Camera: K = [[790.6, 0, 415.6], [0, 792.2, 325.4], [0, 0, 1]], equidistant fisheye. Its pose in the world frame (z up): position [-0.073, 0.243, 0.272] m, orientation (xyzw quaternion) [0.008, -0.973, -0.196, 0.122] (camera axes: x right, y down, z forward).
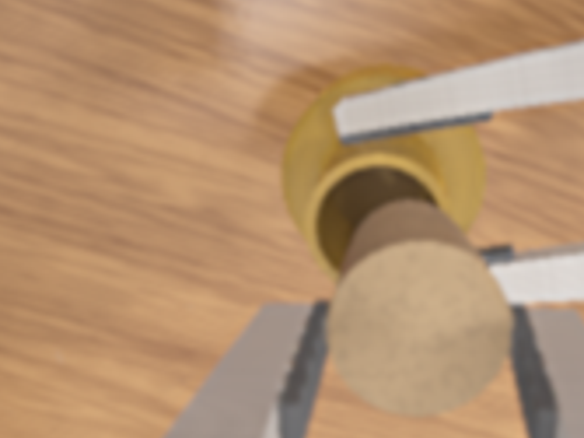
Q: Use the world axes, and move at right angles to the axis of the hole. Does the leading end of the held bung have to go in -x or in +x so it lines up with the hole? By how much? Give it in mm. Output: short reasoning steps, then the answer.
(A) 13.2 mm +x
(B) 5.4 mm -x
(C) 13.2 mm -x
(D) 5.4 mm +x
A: Move right ≈ -5.4 mm, along [-0.98, -0.03, 0.21]
Move away from the camera ≈ -2.2 mm, along [-0.03, 1.00, 0.00]
x: -5.4 × -0.98 + -2.2 × -0.03 = 5.4 mm
Final answer: D

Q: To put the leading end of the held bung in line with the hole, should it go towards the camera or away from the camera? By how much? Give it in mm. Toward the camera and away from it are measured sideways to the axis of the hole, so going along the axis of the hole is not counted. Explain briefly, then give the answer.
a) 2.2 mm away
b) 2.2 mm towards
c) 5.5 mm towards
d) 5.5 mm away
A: Tip at [408, 258], hole at [378, 227]
Gap along the axis ≈ 10.8 mm
Pushed straight in, it lands at [408, 240]
Its miss has a component of 11.5 px away from the camera
Scale that way ≈ 5.32 px/mm
Offset = 11.5 / 5.32 = 2.2 mm
Final answer: b

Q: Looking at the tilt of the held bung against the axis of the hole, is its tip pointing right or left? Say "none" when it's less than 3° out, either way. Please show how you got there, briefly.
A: Tip at [408, 258]
30 mm back along its center line: [417, 318]
If it were straight, that would be at [411, 329]
The difference has a component of 6.1 px right
At about 7.55 px/mm, that's 6.1 / 7.55 = 0.8 mm
Its tail end leans asin(0.8 / 30) = 2° that way, so its tip points left
Final answer: none

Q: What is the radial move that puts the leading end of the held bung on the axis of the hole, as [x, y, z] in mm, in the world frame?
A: [5.3, -2.0, -1.1]

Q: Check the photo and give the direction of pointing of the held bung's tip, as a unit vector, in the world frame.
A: [-0.19, 0.04, -0.98]

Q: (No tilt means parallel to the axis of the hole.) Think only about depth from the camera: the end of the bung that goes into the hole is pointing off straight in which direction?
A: Away from the camera

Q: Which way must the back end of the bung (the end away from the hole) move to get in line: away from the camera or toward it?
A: Away from the camera
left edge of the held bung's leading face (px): [349, 257]
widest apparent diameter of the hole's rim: 128 px
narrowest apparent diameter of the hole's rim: 122 px
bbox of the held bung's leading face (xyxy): [349, 200, 467, 314]
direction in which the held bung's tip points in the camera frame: [-0.05, -0.34, 0.94]
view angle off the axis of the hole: 16°
